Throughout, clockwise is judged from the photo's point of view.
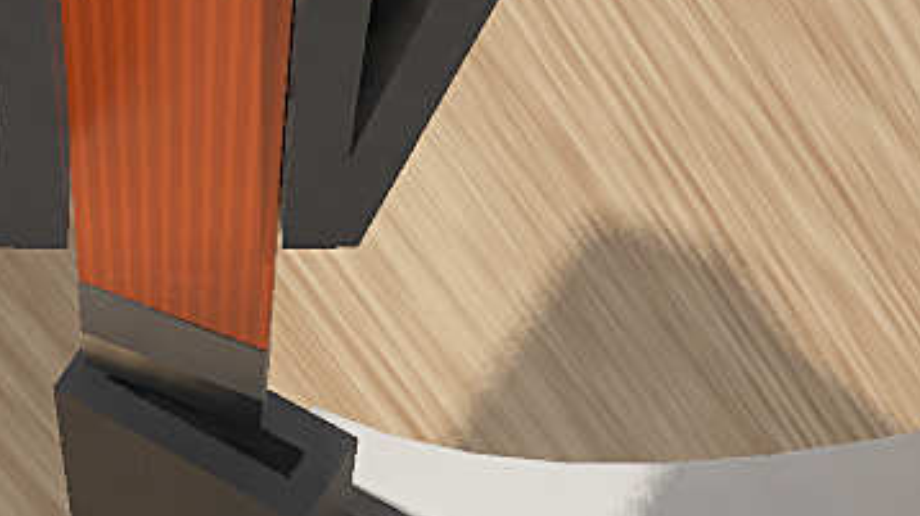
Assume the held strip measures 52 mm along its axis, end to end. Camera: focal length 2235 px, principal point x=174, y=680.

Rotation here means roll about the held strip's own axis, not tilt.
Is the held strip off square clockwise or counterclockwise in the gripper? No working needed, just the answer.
Clockwise
